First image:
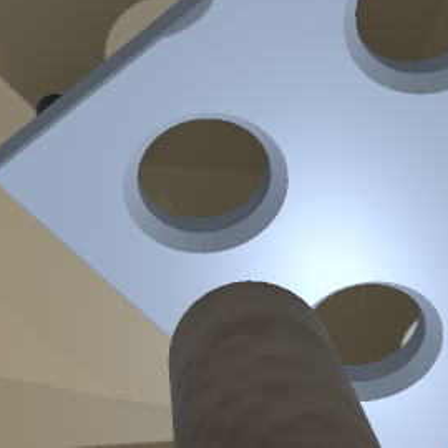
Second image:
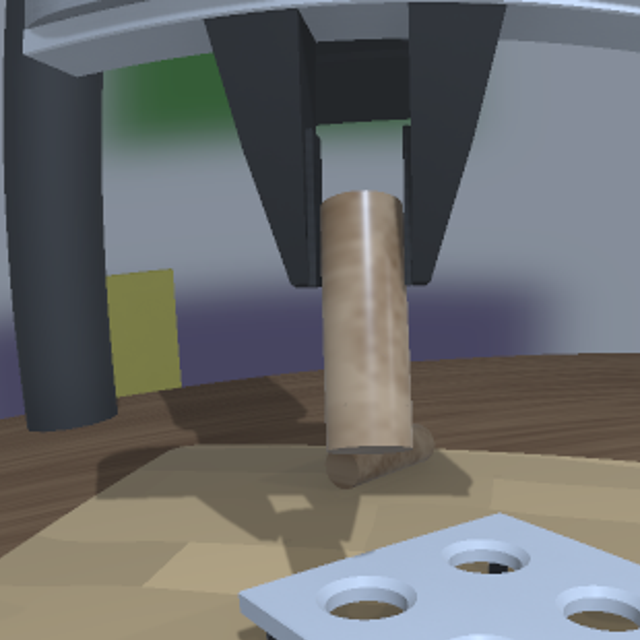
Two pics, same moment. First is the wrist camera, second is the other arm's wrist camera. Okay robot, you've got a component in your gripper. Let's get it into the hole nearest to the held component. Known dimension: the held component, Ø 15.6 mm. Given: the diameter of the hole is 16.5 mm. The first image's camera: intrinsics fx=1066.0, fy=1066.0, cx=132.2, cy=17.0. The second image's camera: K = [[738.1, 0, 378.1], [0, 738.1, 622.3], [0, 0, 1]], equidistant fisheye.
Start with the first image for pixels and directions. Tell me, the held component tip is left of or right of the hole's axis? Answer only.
right
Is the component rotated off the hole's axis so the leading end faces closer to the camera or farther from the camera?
farther
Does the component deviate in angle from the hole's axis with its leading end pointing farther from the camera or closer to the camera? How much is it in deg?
20 deg farther
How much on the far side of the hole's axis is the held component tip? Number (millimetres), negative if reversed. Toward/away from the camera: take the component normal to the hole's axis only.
1
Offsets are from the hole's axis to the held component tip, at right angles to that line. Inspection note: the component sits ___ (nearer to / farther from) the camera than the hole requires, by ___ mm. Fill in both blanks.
Farther from, 1 mm
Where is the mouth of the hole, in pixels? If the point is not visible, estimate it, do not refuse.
(205, 185)
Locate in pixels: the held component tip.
(250, 360)
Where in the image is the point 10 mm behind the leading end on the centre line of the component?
(262, 406)
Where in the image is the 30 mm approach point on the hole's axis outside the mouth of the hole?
(237, 359)
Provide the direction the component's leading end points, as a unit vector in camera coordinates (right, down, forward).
[0.01, -0.08, 1.00]
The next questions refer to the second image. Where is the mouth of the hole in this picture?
(366, 596)
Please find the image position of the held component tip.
(369, 450)
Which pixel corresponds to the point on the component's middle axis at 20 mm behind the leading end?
(366, 343)
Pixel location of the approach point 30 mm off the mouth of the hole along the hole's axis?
(363, 447)
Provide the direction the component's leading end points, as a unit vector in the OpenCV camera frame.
[0.04, 0.99, 0.13]
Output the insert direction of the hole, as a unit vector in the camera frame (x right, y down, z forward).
[0.01, 0.89, 0.46]
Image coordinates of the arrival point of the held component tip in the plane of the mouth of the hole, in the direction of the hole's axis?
(372, 597)
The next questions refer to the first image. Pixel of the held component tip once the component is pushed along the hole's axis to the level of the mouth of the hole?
(216, 188)
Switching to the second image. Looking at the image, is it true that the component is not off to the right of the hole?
No
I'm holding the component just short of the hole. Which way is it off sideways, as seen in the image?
Right.
